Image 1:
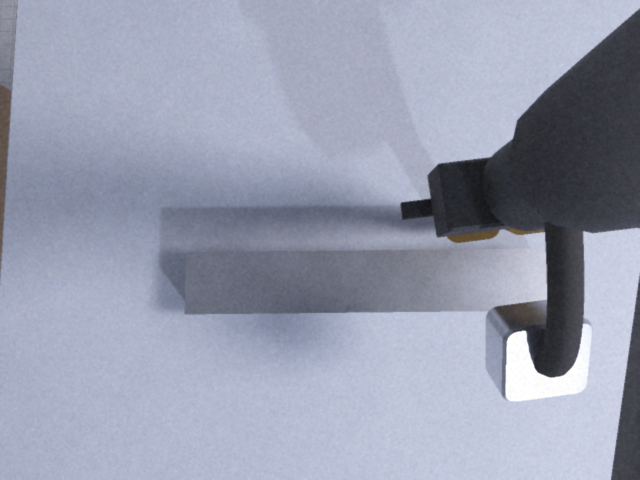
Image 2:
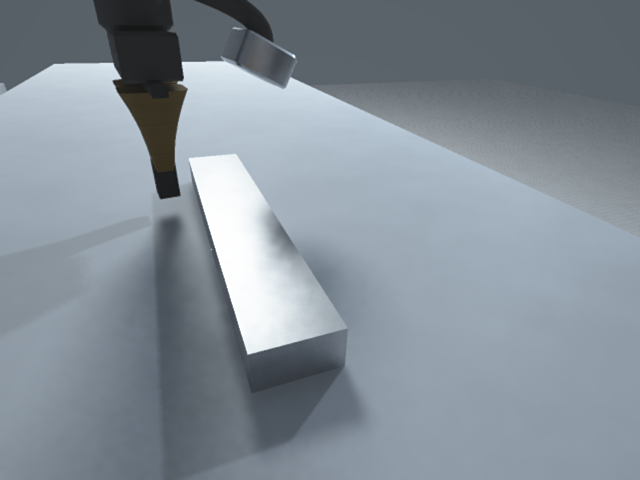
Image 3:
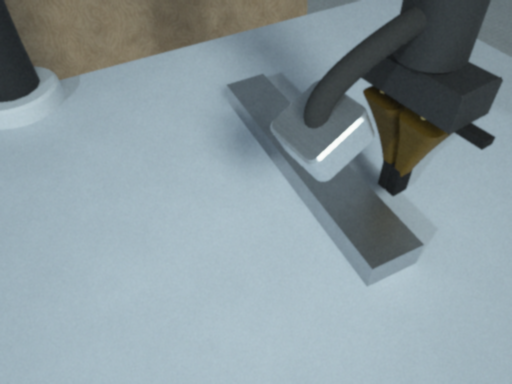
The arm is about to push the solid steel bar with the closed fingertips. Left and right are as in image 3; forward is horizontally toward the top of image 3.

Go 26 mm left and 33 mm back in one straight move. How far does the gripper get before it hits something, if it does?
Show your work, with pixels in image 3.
Path of the gripper's tip: [391, 186] to [365, 220]
Height above the table: 14 mm to 14 mm
After 15 mm, a finger hits the solid steel bar at [371, 189].
Answer: About 15 mm
